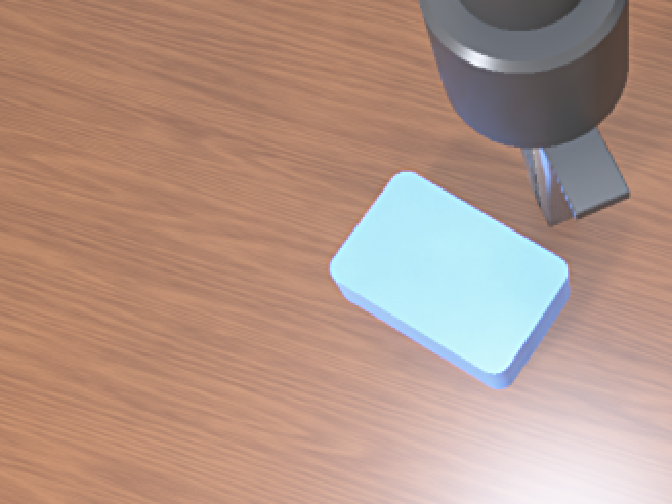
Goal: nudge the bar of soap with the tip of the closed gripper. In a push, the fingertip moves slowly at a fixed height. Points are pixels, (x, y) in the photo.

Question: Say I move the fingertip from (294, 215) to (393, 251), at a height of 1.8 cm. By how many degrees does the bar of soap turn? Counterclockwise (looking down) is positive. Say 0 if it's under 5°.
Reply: 0
